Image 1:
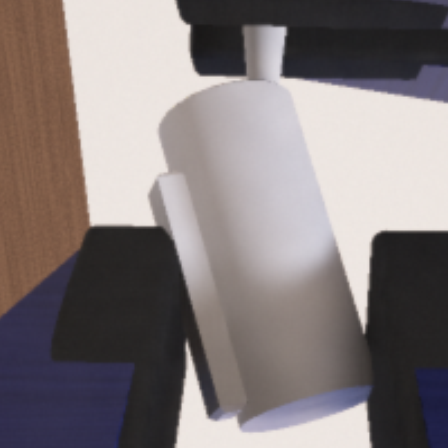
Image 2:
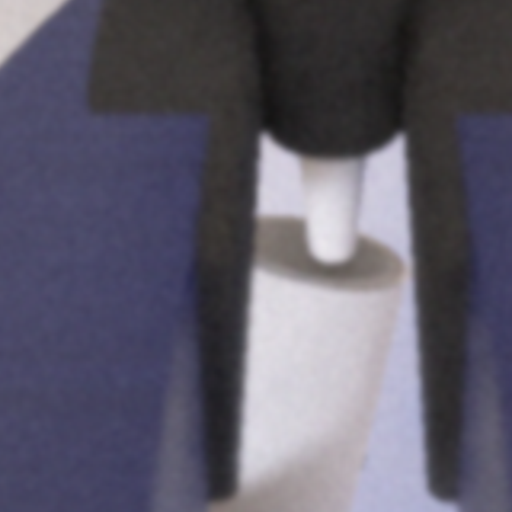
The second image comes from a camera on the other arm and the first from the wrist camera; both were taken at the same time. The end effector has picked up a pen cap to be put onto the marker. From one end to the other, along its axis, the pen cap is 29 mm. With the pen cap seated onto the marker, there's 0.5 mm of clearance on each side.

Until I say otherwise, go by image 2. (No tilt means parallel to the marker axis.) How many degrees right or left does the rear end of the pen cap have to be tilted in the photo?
12° right.
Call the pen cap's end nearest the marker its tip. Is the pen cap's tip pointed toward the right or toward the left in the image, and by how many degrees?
Toward the right, 12°
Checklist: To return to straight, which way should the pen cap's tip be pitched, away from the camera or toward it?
The tip should be pitched 17° toward the camera.
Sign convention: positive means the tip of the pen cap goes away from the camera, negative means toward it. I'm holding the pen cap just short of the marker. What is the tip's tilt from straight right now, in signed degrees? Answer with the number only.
17
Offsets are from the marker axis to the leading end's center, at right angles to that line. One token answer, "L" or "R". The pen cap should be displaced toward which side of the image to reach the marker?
R
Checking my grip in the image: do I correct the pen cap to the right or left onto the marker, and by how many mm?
Right, 1.1 mm
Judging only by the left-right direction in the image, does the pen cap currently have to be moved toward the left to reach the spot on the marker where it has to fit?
No
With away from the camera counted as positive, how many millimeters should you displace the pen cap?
-3.6 mm
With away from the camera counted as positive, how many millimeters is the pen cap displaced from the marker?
3.6 mm
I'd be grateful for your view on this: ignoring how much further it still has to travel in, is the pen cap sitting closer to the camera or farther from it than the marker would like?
farther
